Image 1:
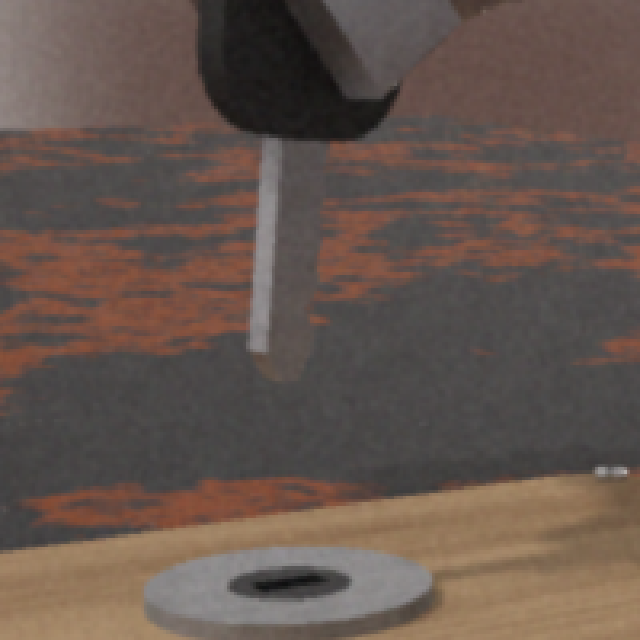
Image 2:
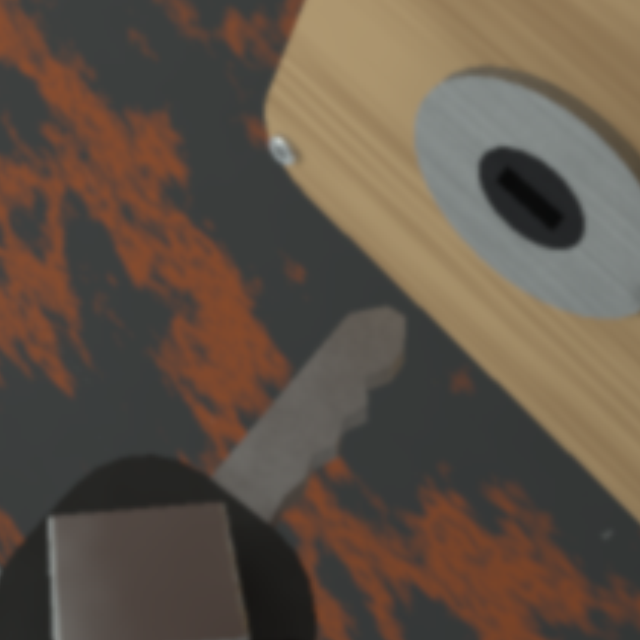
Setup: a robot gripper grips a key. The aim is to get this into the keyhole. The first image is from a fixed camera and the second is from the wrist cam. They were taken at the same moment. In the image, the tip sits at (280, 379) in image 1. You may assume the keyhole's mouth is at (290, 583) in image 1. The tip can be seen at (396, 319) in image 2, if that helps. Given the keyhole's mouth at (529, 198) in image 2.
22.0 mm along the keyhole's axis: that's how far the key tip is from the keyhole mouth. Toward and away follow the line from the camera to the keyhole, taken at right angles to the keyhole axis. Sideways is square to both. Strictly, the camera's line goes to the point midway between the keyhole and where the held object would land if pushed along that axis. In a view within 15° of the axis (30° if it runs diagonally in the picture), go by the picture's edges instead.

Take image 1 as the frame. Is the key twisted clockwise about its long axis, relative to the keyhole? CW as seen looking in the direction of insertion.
no

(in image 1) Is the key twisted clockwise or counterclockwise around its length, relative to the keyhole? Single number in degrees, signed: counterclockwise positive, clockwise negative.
+17

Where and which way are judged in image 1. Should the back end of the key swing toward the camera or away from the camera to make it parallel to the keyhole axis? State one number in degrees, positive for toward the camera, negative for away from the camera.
+2

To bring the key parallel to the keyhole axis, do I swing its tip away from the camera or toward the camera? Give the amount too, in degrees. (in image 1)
2° away

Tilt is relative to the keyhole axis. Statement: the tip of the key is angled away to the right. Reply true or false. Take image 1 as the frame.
false

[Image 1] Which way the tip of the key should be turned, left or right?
It should be turned to the right.

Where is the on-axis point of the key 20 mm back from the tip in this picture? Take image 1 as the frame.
(295, 186)

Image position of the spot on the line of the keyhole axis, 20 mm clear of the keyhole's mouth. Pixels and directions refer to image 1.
(284, 398)

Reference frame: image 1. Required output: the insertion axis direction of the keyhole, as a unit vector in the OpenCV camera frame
[-0.02, 0.97, 0.23]

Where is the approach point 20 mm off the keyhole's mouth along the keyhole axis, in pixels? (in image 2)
(409, 310)

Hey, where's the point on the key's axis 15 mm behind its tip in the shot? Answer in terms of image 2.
(305, 430)

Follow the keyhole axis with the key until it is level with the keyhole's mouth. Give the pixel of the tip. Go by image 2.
(529, 195)

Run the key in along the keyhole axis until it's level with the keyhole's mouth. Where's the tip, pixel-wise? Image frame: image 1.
(287, 582)
